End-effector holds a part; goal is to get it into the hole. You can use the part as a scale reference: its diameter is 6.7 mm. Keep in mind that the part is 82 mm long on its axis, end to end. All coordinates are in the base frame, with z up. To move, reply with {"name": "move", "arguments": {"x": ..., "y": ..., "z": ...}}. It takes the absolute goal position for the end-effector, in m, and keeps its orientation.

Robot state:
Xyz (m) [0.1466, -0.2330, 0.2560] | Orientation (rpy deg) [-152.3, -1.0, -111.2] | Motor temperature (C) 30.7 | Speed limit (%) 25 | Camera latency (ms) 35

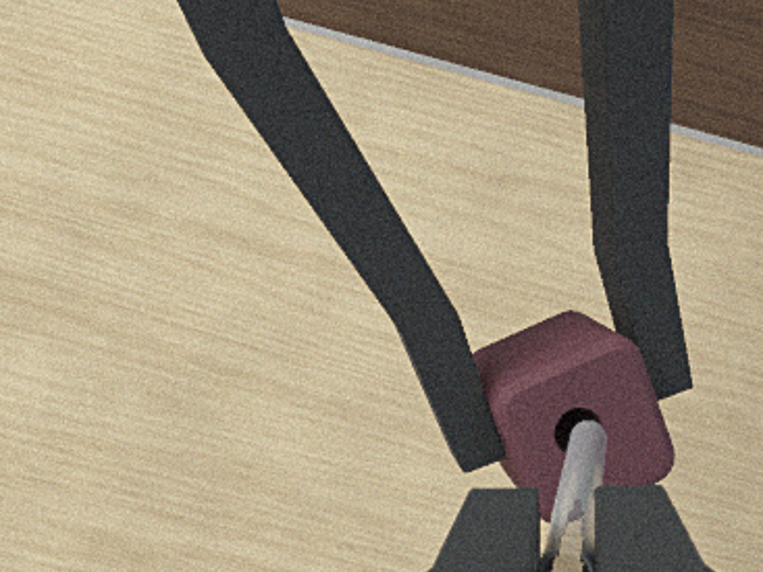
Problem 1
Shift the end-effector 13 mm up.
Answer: {"name": "move", "arguments": {"x": 0.1466, "y": -0.2330, "z": 0.2690}}
